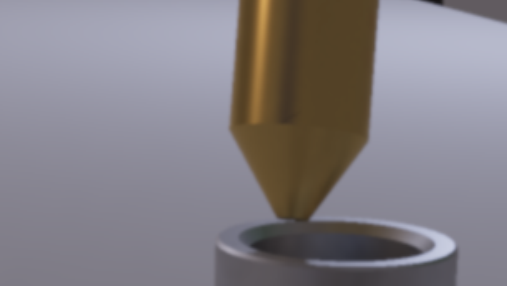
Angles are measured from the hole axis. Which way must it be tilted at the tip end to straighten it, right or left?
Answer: right
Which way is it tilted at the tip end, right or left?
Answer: left
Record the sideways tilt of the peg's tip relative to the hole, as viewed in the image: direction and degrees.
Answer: Left, 2°
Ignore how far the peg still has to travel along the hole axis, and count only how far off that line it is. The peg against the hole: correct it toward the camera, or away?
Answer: away
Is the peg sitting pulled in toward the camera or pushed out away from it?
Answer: Pulled in toward the camera, 1.4 mm.
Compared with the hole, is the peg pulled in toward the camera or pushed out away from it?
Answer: Pulled in
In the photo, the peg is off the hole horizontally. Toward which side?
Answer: The left side
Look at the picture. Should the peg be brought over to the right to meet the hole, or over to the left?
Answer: right
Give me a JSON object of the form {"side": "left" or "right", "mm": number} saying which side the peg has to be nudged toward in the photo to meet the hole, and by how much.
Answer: {"side": "right", "mm": 5.1}
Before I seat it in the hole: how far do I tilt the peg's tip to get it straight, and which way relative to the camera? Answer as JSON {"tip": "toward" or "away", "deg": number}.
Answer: {"tip": "away", "deg": 17}
